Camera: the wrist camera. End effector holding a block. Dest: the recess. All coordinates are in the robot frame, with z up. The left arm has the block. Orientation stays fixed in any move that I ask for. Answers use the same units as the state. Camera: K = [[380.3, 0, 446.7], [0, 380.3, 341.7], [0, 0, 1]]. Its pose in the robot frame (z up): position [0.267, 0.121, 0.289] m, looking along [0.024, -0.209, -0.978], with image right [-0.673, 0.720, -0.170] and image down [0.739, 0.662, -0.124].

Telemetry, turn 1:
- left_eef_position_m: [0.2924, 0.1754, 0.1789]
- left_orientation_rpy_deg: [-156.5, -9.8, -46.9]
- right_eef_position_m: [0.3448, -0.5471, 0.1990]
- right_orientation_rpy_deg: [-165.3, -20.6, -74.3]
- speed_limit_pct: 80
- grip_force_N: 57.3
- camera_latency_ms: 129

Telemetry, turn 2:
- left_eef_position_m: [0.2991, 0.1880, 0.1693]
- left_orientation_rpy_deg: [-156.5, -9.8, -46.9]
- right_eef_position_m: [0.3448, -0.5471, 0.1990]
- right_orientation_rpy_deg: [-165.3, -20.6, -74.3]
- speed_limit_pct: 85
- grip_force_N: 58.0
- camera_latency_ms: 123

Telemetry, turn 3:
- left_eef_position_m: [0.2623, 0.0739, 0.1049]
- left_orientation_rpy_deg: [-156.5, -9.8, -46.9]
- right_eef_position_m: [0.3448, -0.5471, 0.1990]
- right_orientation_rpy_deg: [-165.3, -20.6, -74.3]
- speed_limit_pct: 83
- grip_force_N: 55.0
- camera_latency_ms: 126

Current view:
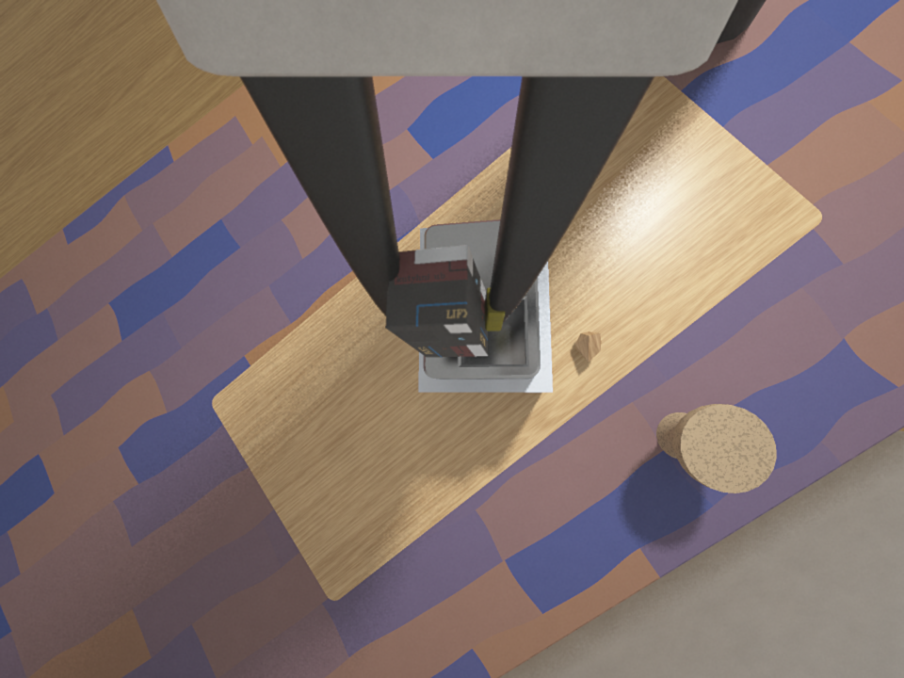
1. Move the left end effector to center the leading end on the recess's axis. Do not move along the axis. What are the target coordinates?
[0.2499, 0.0861, 0.1049]
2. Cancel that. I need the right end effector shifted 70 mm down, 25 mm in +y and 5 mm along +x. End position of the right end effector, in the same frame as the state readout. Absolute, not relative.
[0.3498, -0.5221, 0.1290]
